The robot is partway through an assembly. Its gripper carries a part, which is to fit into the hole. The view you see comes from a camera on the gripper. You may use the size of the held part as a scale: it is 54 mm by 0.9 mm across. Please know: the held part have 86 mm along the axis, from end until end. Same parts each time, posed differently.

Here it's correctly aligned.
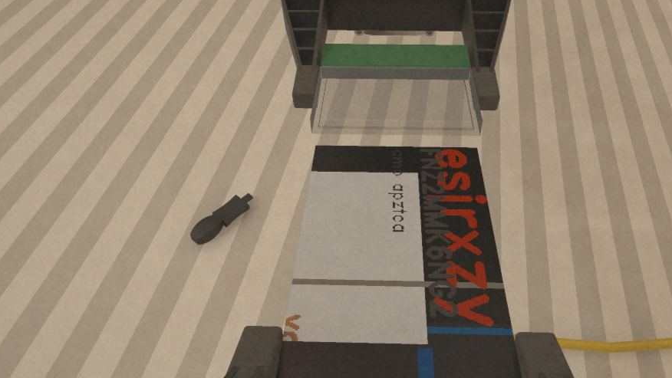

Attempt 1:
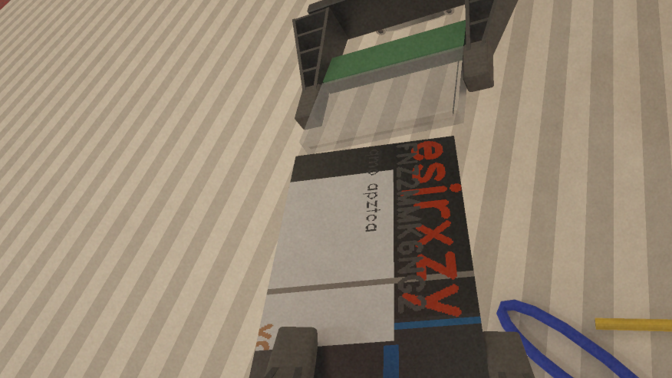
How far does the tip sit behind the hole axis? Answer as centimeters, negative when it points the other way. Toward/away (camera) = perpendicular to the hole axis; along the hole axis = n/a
0.00

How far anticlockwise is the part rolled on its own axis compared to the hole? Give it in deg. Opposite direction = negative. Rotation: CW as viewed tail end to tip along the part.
-13.0

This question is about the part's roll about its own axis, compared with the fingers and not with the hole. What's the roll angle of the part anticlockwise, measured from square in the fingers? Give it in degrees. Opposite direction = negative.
+10.6
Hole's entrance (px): (376, 134)
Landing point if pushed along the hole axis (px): (376, 134)
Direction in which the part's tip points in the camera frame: [0.03, -0.66, 0.75]
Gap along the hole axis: 0.62 cm

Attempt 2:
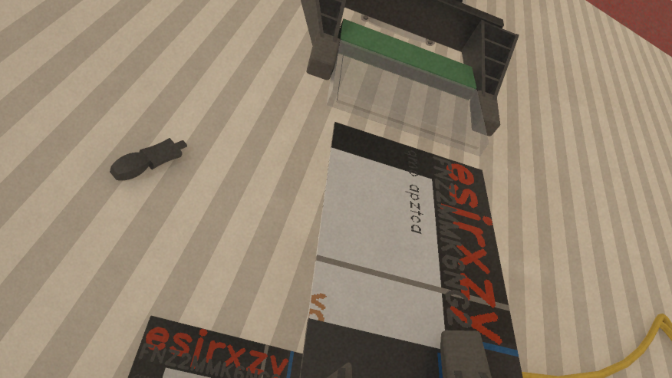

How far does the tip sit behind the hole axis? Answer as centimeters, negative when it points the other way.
+0.01

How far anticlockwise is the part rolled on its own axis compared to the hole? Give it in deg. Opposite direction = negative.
0.0

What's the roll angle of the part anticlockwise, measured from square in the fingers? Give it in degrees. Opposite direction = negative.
-22.0
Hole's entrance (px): (409, 125)
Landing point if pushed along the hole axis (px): (409, 125)
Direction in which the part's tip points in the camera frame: [0.03, -0.66, 0.75]
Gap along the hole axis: 1.17 cm

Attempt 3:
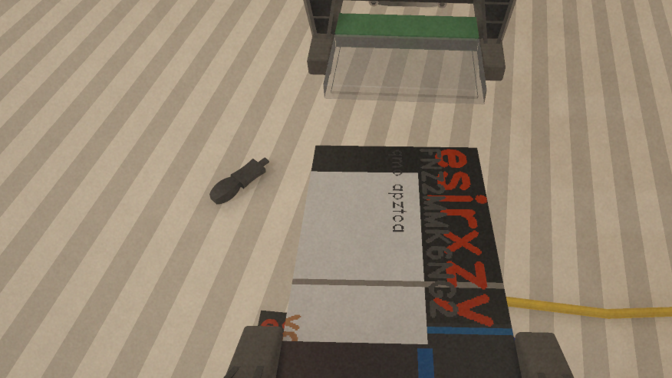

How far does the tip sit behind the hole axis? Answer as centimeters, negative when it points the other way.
+0.16

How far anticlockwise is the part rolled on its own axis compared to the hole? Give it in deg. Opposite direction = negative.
0.0

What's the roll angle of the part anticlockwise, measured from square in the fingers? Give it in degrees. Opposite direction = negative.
0.0
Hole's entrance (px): (403, 95)
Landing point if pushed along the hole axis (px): (398, 98)
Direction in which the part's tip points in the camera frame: [0.03, -0.66, 0.75]
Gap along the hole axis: 2.66 cm

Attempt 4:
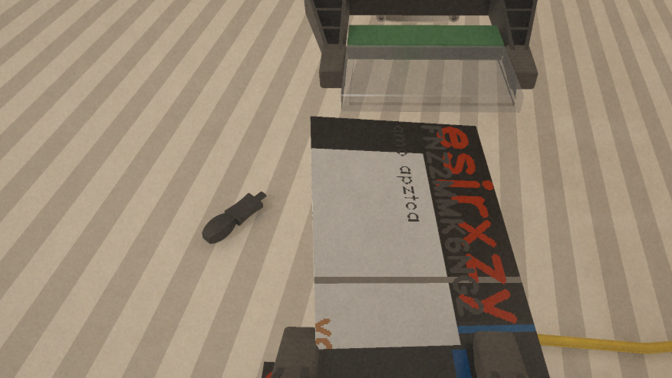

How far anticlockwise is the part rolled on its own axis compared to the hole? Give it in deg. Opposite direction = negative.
-10.3

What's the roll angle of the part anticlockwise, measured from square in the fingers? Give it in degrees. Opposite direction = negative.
-11.1
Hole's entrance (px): (431, 104)
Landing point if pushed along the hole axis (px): (395, 105)
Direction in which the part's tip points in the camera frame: [-0.09, -0.78, 0.62]
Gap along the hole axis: 0.94 cm
